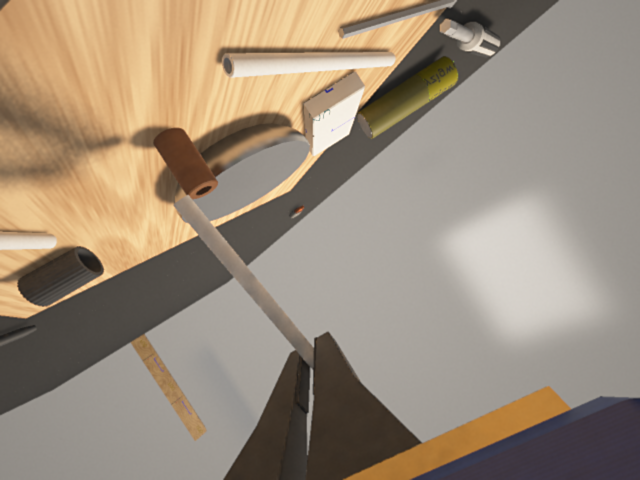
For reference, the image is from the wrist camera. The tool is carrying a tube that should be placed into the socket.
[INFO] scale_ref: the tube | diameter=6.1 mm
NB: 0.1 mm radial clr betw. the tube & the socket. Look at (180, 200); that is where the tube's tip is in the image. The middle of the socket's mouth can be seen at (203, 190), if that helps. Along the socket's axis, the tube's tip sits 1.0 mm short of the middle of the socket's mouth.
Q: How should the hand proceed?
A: Tilt the tube's tail end 6° left and 14° toward the camera, pivoting on its tip. Shift the tube 8.4 mm right and 5.0 mm away from the camera. Then push it straight in.
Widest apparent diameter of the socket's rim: 18 px
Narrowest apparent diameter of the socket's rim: 6 px
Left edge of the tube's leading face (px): (173, 205)
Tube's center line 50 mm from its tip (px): (268, 305)
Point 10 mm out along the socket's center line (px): (218, 213)
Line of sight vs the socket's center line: 71°
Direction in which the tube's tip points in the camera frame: [-0.56, -0.79, -0.27]
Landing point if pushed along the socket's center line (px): (179, 197)
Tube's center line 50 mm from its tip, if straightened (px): (259, 322)
